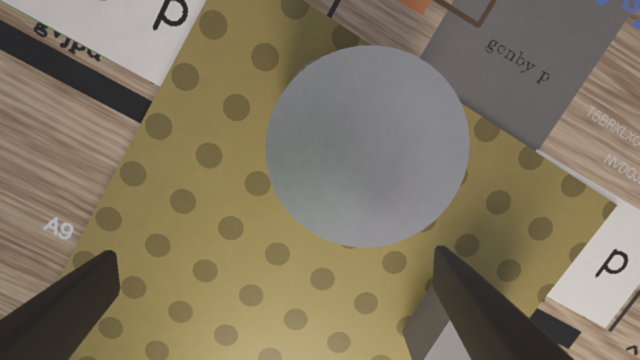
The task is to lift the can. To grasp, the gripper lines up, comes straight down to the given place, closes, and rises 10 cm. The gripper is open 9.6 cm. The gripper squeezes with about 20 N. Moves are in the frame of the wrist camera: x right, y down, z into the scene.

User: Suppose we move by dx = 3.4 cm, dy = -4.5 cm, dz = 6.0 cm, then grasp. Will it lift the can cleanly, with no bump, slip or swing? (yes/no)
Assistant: yes

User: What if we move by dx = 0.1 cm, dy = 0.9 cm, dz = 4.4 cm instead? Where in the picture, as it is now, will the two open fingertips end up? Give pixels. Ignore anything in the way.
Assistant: (167, 273) and (409, 270)

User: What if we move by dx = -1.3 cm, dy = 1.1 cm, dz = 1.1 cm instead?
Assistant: (93, 300) and (387, 295)

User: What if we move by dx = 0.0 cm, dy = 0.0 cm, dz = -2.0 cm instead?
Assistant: (85, 285) and (451, 280)

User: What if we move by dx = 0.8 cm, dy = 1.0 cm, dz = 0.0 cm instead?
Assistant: (146, 302) and (460, 297)
